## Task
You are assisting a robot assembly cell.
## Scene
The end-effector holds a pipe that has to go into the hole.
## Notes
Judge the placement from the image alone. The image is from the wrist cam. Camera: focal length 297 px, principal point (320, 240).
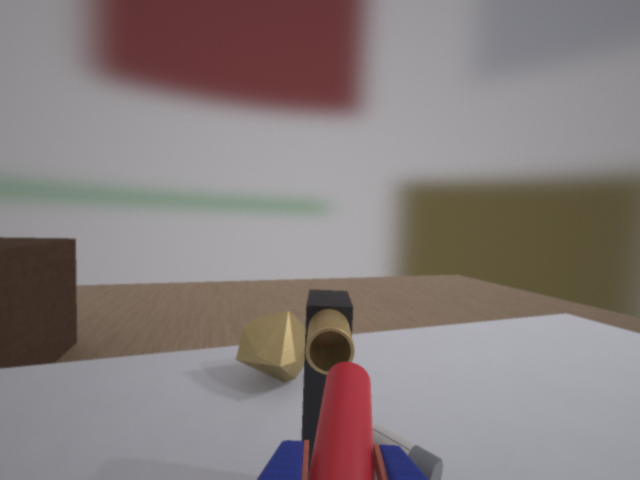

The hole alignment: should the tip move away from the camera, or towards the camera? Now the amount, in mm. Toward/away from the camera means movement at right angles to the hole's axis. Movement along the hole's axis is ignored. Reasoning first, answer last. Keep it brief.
Tip at (348, 381), hole at (330, 351)
Gap along the axis ≈ 25.2 mm
Pushed straight in, it lands at (343, 351)
Its miss has a component of 1.5 px away from the camera
Scale that way ≈ 2.17 px/mm
Offset = 1.5 / 2.17 = 0.7 mm
Answer: Towards, 0.7 mm
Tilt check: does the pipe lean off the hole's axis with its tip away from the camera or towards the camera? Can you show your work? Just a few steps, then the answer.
Tip at (348, 381)
30 mm back along its center line: (343, 455)
If it were straight, that would be at (358, 442)
The difference has a component of 12.4 px away from the camera
At about 3.61 px/mm, that's 12.4 / 3.61 = 3.4 mm
Its back end leans asin(3.4 / 30) = 7° that way, so its tip points towards the camera
Answer: Towards
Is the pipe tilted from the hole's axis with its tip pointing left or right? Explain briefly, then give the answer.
Tip at (348, 381)
30 mm back along its center line: (343, 455)
If it were straight, that would be at (358, 442)
The difference has a component of 16.2 px left
At about 3.78 px/mm, that's 16.2 / 3.78 = 4.3 mm
Its back end leans asin(4.3 / 30) = 8° that way, so its tip points right
Answer: Right
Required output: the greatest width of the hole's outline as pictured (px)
42 px
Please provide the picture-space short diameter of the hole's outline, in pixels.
40 px
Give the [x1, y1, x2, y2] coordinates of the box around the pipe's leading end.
[326, 361, 370, 401]
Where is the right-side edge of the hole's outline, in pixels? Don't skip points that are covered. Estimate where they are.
(350, 349)
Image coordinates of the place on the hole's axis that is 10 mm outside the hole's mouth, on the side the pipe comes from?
(330, 361)
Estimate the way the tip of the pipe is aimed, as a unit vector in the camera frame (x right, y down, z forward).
[0.14, -0.19, 0.97]
